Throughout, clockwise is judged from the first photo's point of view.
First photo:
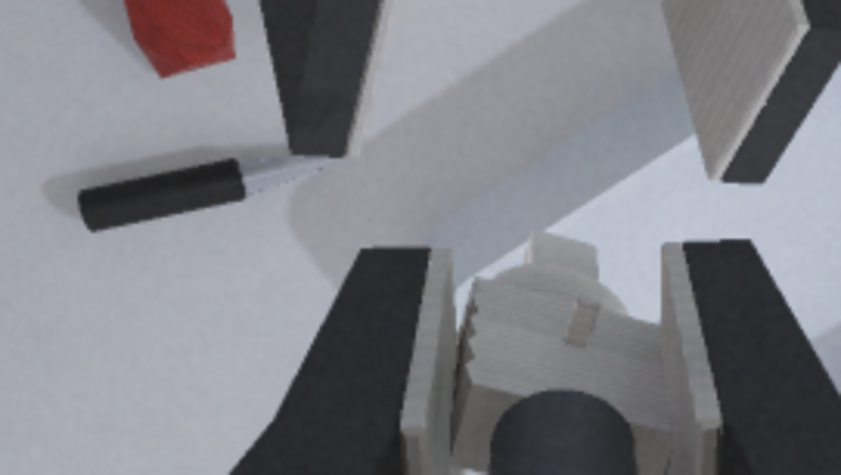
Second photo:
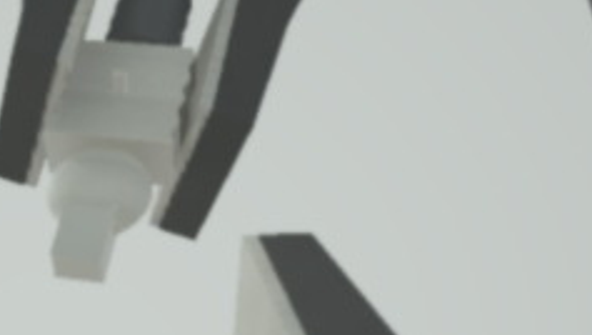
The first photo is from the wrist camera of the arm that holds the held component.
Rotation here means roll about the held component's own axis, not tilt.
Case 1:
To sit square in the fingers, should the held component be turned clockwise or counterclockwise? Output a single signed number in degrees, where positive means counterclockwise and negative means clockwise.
18
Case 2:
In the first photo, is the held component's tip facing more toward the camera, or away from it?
away
